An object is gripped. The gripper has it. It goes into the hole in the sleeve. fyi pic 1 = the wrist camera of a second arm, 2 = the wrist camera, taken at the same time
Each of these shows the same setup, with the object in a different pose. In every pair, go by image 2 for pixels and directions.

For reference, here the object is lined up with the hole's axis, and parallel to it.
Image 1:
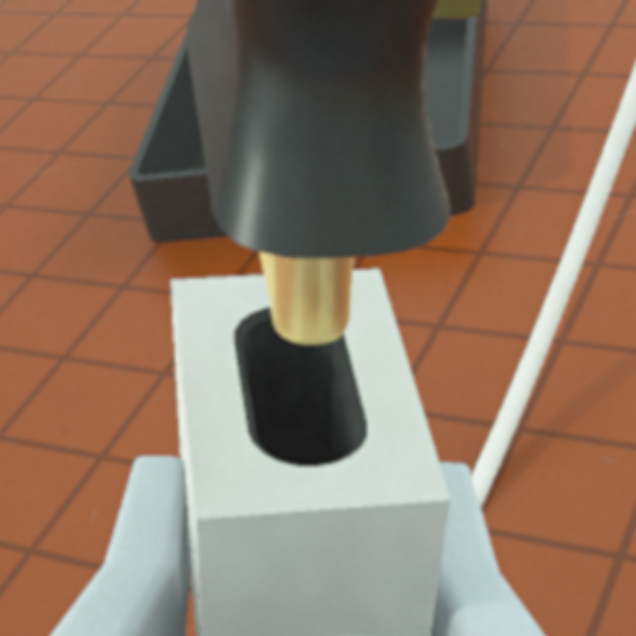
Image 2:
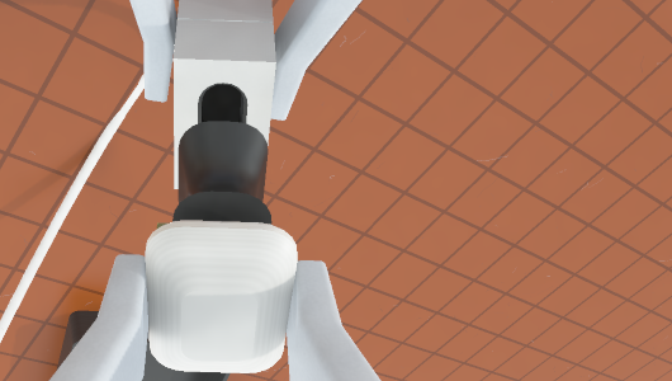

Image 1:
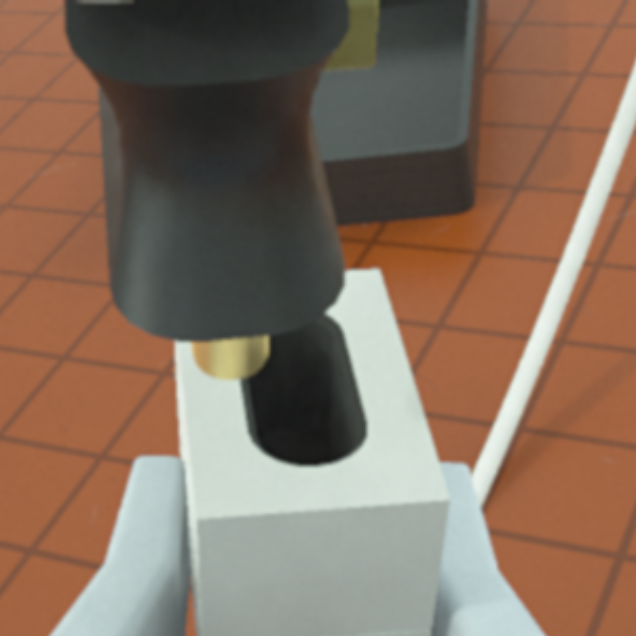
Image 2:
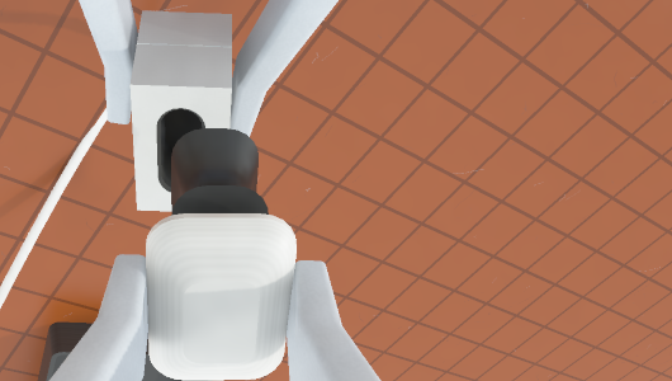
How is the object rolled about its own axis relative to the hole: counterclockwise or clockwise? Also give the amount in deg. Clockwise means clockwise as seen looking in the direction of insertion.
0 degrees
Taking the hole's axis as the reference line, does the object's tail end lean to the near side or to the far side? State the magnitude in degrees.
Near side, 7 degrees
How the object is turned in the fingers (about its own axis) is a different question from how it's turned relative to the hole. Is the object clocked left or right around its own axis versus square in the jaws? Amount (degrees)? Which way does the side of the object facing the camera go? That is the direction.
0 degrees
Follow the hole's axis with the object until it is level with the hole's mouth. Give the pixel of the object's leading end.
(210, 155)

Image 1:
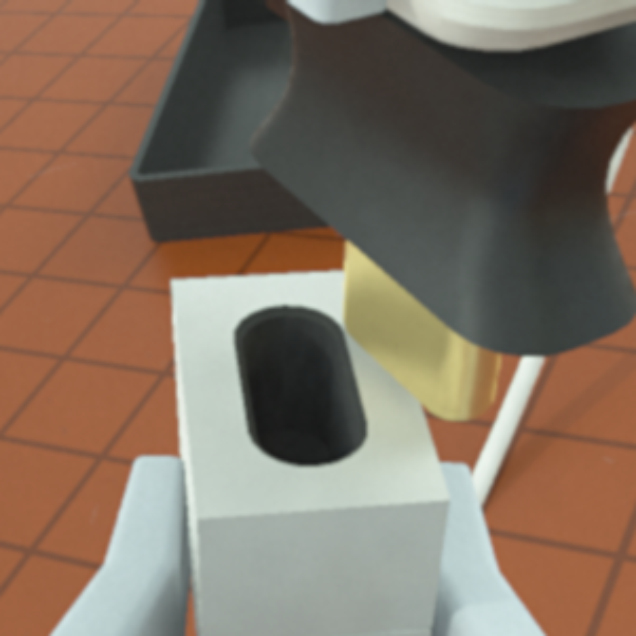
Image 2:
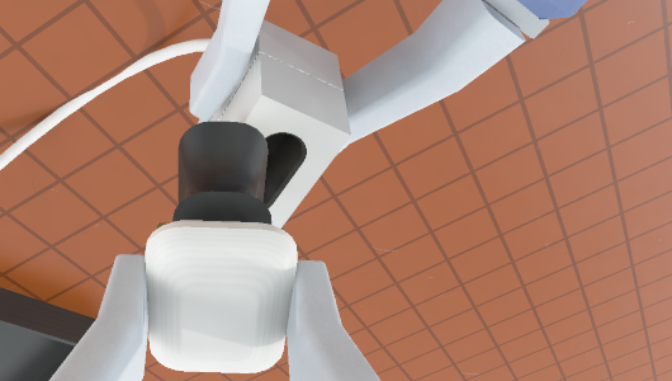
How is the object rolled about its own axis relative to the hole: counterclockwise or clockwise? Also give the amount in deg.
Counterclockwise, 25 degrees
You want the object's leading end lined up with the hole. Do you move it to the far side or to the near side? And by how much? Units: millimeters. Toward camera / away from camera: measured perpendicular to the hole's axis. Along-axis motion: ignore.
Far side, 6.3 mm
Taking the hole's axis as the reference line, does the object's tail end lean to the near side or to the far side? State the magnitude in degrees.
0 degrees
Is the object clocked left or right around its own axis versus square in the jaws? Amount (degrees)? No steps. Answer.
0 degrees
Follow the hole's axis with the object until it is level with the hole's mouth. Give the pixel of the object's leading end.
(221, 157)

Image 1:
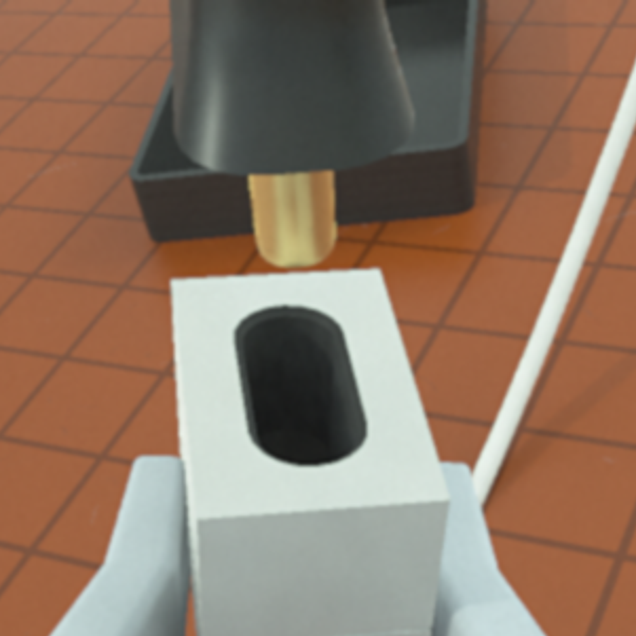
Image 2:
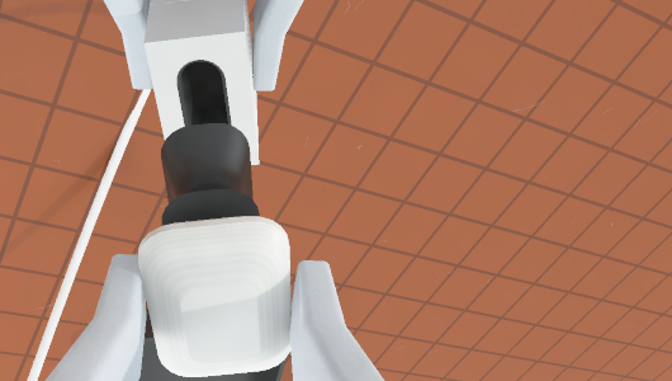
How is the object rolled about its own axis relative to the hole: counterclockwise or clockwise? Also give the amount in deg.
Clockwise, 2 degrees
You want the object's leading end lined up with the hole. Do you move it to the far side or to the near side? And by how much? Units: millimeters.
Near side, 5.1 mm
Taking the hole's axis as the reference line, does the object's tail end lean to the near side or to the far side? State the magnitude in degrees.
Near side, 2 degrees
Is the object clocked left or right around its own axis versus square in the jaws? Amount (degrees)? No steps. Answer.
Left, 7 degrees
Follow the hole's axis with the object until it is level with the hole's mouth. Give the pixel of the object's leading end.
(210, 123)
